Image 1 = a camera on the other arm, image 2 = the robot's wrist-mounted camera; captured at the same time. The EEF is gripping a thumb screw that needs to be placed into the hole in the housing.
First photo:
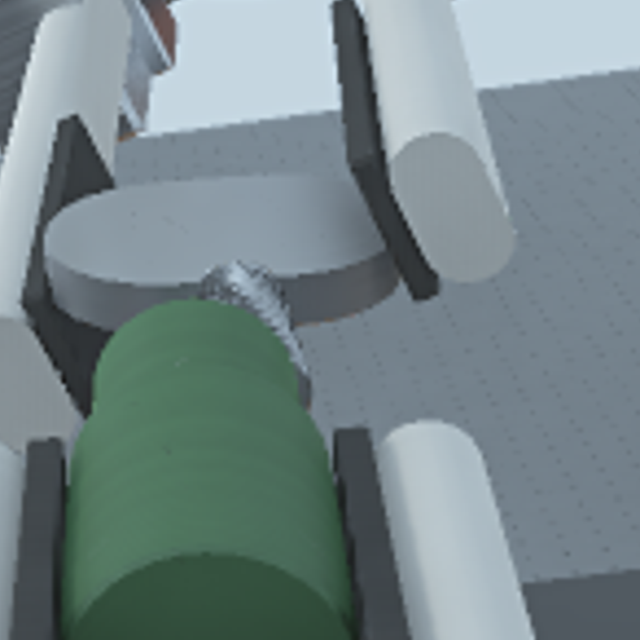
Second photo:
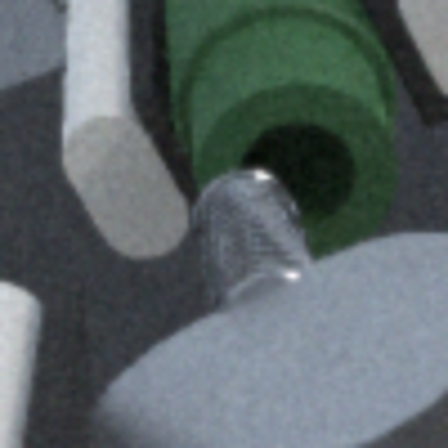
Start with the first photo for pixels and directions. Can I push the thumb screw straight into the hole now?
Not yet. Tilt the thumb screw's rear end 4° to the right, pivoting on its tip. Move the thumb screw 5.0 mm to the left and 1.0 mm nearer to the camera. Then guide it straight in.
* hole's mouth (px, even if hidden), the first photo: (195, 391)
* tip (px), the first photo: (262, 396)
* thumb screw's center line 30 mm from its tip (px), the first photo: (219, 235)
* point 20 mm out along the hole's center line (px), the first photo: (189, 273)
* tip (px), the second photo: (243, 214)
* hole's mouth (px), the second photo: (297, 175)
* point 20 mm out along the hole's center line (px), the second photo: (321, 311)
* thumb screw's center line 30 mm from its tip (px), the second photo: (306, 432)
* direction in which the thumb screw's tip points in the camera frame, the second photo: [-0.07, -0.30, 0.95]
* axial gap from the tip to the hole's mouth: 0.4 mm
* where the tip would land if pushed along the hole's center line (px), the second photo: (242, 212)
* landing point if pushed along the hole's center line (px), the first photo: (263, 399)
